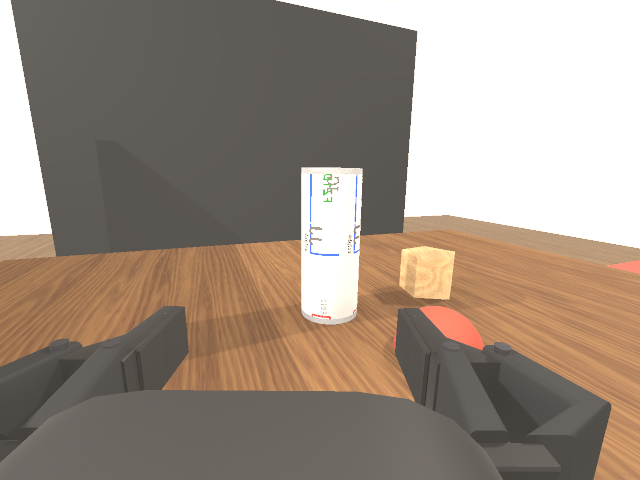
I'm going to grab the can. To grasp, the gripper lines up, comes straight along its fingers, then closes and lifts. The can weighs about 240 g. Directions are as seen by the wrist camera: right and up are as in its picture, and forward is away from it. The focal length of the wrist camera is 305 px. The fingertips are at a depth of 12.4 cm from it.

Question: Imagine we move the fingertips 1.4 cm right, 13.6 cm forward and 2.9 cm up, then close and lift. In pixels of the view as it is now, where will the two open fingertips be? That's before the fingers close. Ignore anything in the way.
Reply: (272, 248) and (372, 249)

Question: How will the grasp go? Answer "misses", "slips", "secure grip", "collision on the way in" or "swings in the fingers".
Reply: slips

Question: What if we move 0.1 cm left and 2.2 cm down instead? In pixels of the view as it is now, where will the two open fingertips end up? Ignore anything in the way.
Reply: (186, 382) and (394, 384)

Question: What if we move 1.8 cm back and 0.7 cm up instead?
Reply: (165, 322) and (408, 324)

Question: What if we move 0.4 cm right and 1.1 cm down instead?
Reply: (197, 357) and (406, 358)

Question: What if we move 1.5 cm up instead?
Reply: (187, 293) and (396, 295)
